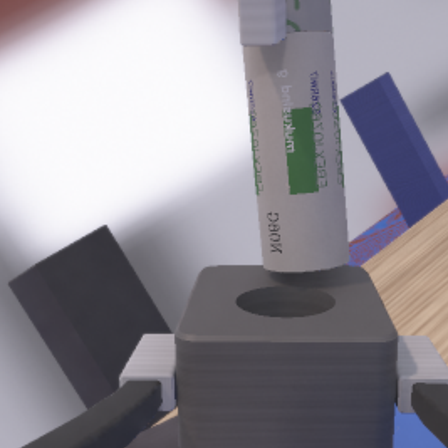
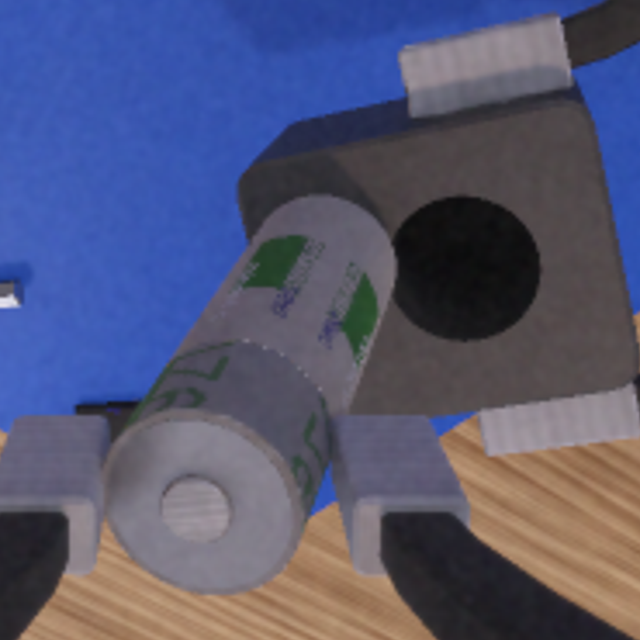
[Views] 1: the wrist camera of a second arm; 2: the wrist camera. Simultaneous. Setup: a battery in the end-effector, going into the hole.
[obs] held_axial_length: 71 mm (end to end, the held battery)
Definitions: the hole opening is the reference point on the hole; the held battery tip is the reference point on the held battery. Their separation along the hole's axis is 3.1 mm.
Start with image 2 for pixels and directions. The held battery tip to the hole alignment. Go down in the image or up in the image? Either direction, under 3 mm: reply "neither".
neither

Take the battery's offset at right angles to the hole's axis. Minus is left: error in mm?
-19.5 mm

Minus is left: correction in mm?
19.5 mm

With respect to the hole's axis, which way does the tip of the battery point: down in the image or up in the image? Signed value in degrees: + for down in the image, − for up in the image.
-6

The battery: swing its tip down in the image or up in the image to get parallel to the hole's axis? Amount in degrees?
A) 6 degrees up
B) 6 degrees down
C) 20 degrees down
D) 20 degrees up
B

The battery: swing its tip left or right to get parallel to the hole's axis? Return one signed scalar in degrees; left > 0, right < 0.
3

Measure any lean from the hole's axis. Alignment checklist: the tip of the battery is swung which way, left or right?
right
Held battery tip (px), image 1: x=306, y=264
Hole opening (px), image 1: x=285, y=300
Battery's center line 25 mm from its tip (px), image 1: x=297, y=160
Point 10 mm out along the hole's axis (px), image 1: x=285, y=256
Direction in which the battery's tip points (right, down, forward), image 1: [0.10, 0.98, 0.16]
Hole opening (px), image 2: x=462, y=269
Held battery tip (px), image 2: x=323, y=263
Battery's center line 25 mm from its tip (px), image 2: x=289, y=330
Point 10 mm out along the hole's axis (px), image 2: x=460, y=287
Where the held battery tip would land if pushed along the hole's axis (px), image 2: x=326, y=258
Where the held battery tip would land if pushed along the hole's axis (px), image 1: x=306, y=276
